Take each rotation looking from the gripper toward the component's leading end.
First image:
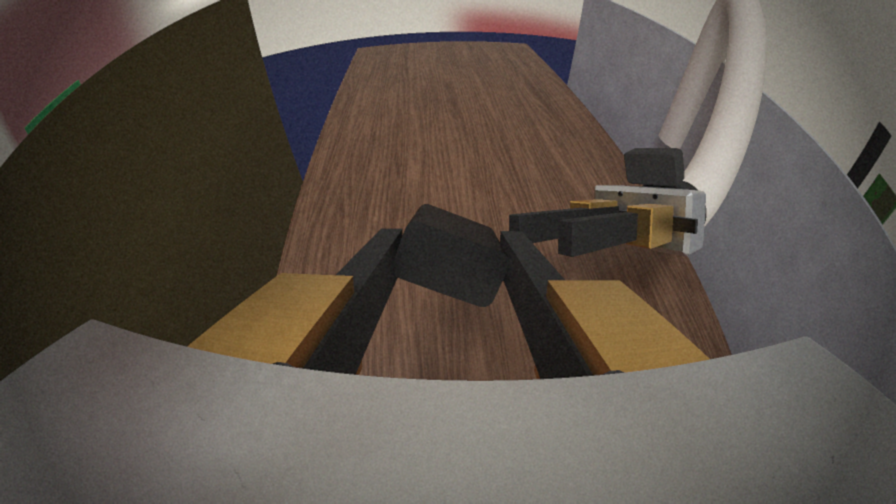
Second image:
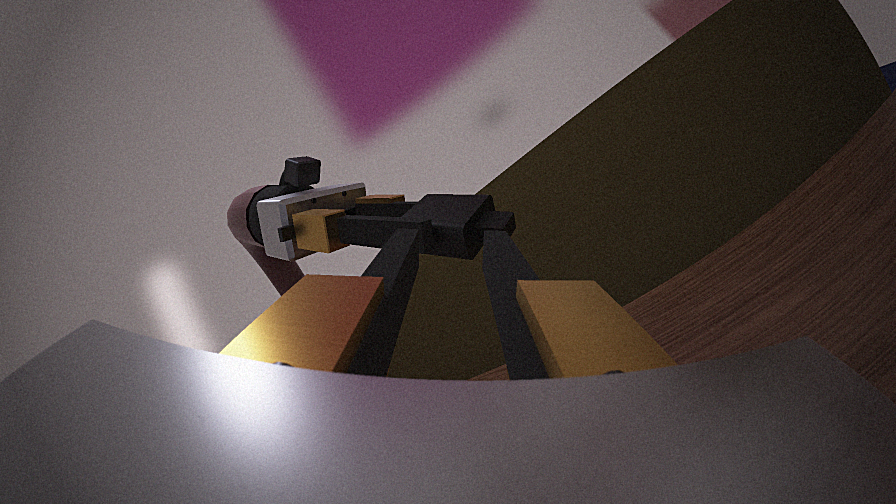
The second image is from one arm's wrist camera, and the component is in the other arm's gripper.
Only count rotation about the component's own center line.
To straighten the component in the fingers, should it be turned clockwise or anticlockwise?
anticlockwise
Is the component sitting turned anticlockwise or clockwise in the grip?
clockwise
